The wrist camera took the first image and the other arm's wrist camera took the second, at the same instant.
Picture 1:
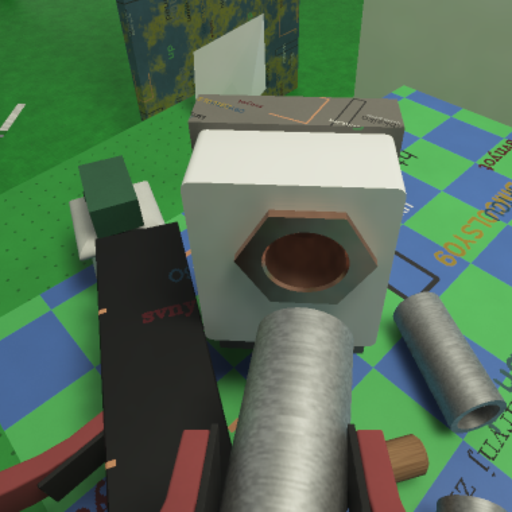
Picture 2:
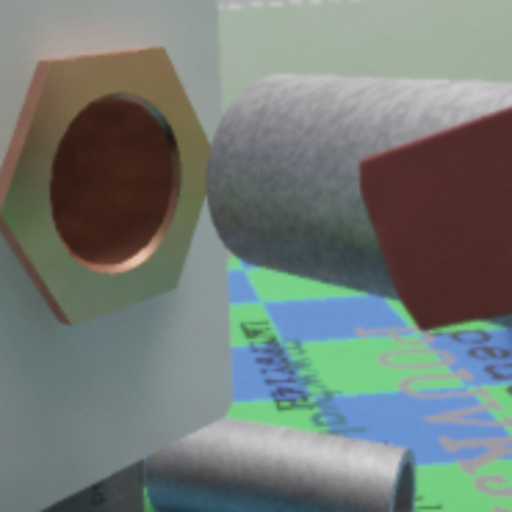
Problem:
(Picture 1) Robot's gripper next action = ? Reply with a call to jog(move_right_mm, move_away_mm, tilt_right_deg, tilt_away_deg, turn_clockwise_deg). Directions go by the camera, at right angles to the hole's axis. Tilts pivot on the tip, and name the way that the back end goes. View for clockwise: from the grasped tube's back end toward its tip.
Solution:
jog(-0.3, 4.6, 6, 0, 0)
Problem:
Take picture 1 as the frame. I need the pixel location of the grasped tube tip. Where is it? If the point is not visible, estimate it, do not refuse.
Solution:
[305, 337]
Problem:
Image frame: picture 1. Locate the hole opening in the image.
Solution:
[305, 264]
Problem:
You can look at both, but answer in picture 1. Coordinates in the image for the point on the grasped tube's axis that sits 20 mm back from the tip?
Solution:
[295, 409]
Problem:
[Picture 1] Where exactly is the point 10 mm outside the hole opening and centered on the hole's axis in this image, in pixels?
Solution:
[305, 288]
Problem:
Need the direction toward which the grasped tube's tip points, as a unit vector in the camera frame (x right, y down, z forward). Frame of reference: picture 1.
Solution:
[0.15, -0.62, 0.77]
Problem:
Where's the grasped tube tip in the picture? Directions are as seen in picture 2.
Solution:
[277, 172]
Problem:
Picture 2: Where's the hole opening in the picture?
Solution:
[119, 183]
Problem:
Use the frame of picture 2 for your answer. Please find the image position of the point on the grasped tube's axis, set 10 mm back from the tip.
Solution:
[336, 180]
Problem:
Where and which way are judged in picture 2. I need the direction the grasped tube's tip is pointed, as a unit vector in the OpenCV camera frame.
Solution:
[-0.61, -0.14, 0.78]
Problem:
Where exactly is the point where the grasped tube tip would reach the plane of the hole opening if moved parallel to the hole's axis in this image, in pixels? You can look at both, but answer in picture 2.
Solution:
[118, 154]
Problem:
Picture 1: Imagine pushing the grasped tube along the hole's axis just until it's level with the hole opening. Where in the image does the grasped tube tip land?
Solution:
[306, 254]
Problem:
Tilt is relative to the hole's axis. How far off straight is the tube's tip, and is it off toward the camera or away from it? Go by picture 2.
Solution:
5.4°, away from the camera
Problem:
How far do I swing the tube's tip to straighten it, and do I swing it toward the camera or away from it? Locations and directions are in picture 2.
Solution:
5.4°, toward the camera
